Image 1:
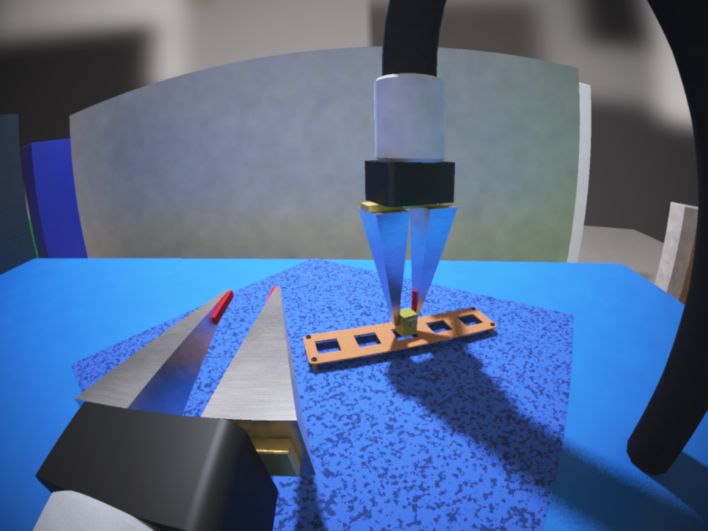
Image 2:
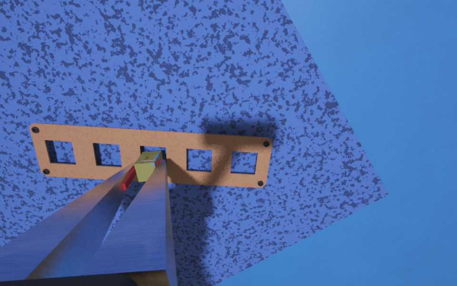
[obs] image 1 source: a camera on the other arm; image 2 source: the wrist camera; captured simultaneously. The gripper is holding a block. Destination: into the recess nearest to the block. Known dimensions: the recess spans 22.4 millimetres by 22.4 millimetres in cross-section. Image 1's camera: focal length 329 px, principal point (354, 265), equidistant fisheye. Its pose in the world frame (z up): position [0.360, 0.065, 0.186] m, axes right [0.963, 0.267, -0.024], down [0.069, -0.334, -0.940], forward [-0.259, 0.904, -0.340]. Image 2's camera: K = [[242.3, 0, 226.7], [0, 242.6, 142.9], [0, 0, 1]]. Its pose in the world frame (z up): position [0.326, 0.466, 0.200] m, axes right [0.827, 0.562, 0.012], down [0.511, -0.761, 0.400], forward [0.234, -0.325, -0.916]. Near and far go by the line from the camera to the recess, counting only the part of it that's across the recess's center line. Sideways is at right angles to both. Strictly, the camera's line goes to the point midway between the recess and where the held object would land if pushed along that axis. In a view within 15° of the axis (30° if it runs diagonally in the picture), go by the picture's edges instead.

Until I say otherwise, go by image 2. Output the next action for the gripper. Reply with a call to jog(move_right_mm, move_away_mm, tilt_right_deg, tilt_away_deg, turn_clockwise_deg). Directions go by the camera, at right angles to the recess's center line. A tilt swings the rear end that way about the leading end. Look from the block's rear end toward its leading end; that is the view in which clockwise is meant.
jog(-0.8, -0.3, 0, 0, 9)
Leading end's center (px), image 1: (405, 332)
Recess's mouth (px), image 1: (404, 332)
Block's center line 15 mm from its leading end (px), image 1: (406, 319)
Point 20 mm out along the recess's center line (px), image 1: (405, 315)
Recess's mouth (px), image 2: (153, 158)
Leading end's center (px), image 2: (153, 159)
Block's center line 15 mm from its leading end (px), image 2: (149, 167)
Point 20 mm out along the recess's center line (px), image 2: (146, 169)
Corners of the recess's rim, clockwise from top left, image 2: (139, 145), (166, 147), (166, 170), (141, 168)
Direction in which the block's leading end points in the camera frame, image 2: [-0.01, -0.40, 0.92]
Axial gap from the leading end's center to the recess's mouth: 1.4 mm
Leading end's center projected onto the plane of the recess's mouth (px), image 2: (154, 158)
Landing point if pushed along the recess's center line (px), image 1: (405, 333)
